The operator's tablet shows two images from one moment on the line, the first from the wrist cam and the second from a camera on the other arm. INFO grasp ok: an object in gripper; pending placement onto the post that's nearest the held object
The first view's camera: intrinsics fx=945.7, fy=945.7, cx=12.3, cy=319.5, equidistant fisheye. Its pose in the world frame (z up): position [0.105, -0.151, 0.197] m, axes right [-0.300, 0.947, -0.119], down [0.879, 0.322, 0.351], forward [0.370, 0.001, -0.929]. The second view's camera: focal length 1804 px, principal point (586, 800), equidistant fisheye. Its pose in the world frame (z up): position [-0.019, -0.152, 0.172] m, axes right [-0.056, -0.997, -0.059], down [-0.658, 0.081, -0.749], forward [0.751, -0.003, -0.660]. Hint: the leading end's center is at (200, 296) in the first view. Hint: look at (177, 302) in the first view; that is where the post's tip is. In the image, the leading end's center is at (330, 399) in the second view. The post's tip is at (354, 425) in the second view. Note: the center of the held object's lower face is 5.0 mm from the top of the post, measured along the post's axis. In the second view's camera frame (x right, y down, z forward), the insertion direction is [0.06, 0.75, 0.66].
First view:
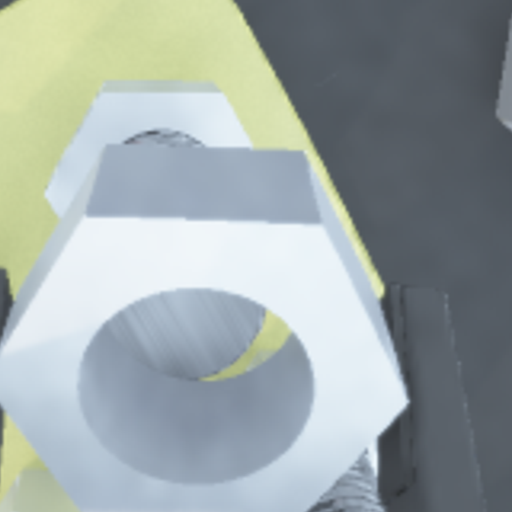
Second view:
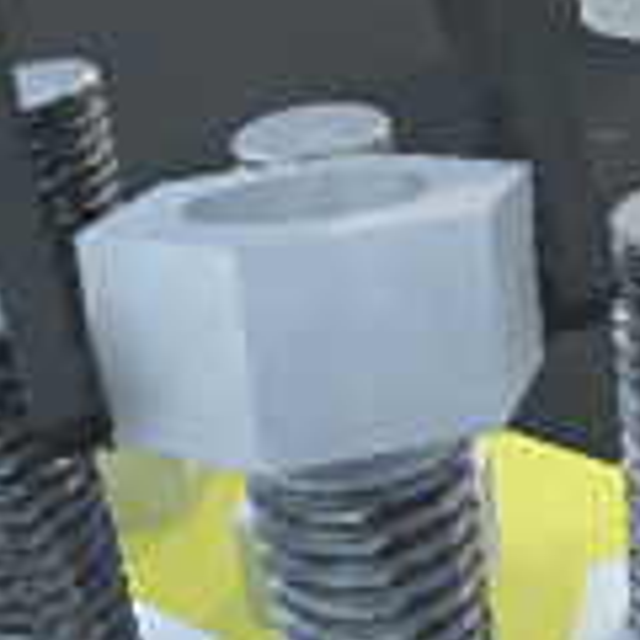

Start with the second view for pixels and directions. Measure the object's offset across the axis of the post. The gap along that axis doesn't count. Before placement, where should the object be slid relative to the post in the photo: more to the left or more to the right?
It should be slid more to the right.
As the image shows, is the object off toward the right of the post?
No
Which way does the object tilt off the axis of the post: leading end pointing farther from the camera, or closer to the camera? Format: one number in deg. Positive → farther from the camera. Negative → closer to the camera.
-11
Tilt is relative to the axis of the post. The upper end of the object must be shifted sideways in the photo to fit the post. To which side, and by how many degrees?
Left, 2°
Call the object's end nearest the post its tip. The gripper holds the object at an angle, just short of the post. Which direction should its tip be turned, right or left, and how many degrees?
Right, 2 degrees
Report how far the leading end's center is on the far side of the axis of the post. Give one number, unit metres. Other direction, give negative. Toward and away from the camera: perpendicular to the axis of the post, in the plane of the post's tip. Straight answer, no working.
-0.0030
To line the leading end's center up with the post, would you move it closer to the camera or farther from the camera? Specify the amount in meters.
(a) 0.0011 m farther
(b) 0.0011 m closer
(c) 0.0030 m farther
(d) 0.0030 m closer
c
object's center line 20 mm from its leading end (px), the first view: (195, 391)
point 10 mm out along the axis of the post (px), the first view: (181, 330)
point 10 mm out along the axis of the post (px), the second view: (340, 337)
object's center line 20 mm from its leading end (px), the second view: (309, 199)
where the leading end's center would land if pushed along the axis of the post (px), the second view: (337, 443)
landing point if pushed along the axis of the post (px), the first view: (197, 283)
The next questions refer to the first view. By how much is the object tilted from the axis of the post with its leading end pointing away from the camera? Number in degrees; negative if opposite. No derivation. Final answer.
-9
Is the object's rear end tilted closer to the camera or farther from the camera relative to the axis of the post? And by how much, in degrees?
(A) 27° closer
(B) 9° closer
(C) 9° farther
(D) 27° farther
C
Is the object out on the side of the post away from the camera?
No
